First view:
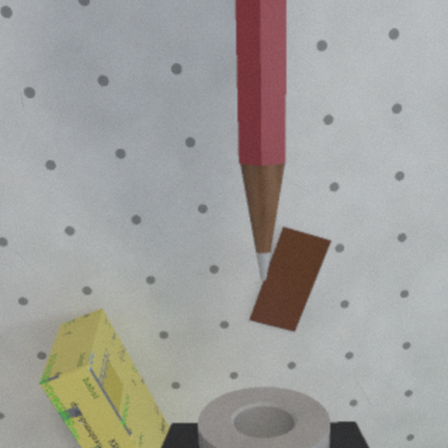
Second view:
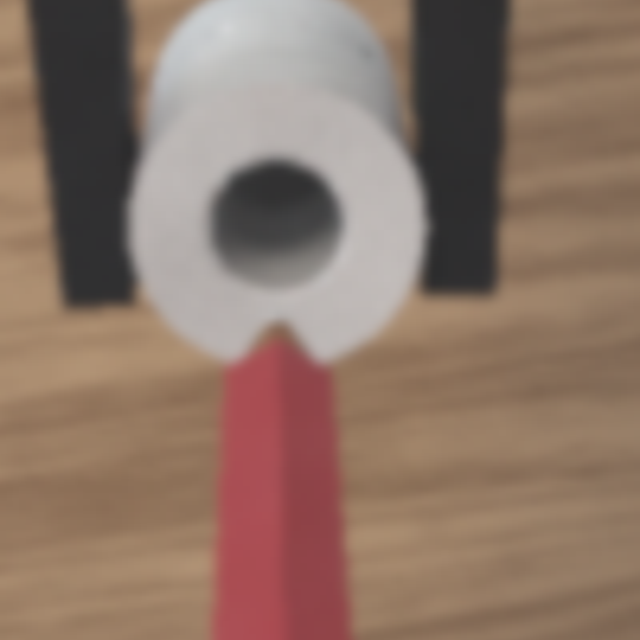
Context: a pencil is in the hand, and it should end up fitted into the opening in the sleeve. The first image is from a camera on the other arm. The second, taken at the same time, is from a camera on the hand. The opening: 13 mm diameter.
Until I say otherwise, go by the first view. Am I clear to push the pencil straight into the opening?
Yes. It's lined up and straight, so guide it straight in.
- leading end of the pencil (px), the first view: (263, 279)
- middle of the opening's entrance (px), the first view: (263, 419)
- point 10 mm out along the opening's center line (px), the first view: (263, 378)
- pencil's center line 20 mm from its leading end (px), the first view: (262, 177)
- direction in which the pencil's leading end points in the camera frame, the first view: [0.01, 0.93, 0.36]
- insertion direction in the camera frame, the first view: [0.01, 0.93, 0.37]
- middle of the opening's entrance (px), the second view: (277, 227)
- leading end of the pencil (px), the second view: (277, 316)
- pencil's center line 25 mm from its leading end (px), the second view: (278, 405)
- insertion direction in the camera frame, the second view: [-0.01, -0.23, 0.97]
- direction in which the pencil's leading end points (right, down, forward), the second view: [-0.01, -0.24, 0.97]
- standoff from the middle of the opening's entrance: 31.9 mm
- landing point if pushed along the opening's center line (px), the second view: (275, 227)
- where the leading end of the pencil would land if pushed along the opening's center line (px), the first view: (264, 419)

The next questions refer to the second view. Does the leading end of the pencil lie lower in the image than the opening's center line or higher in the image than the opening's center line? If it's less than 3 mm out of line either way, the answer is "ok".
ok
